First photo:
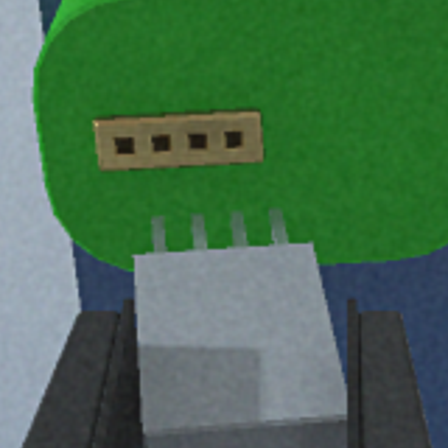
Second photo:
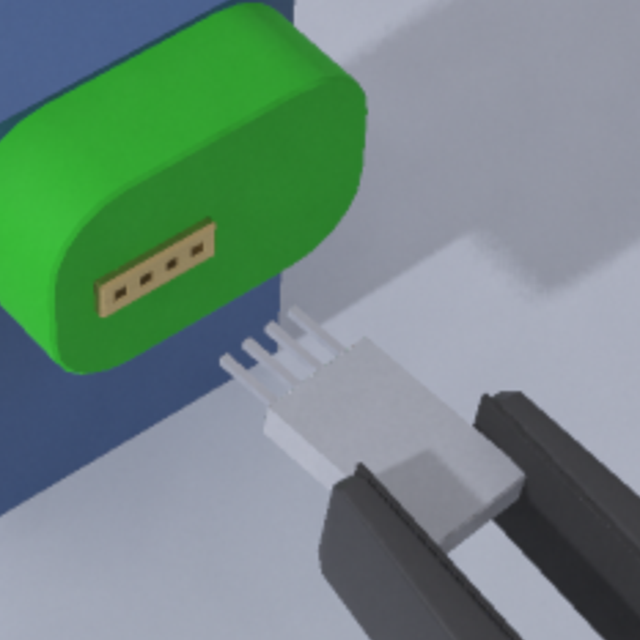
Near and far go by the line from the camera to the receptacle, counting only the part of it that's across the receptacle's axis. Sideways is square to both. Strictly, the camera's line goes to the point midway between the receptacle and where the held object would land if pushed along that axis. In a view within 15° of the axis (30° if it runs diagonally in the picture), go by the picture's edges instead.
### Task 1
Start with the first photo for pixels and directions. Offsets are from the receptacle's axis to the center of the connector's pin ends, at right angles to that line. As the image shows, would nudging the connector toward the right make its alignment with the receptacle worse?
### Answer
Yes
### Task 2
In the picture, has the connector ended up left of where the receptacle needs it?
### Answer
No
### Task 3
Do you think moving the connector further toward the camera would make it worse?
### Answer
No
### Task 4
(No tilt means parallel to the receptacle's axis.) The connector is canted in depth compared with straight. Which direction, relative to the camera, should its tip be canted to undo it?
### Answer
Away from the camera
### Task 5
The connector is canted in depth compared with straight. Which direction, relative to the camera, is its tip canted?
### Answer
Toward the camera
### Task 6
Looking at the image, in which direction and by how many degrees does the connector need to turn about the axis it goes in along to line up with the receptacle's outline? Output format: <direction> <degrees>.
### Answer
counterclockwise 3
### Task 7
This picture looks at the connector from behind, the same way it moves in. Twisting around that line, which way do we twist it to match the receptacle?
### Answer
Counterclockwise.
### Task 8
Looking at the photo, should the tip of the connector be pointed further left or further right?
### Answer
It should be pointed further right.
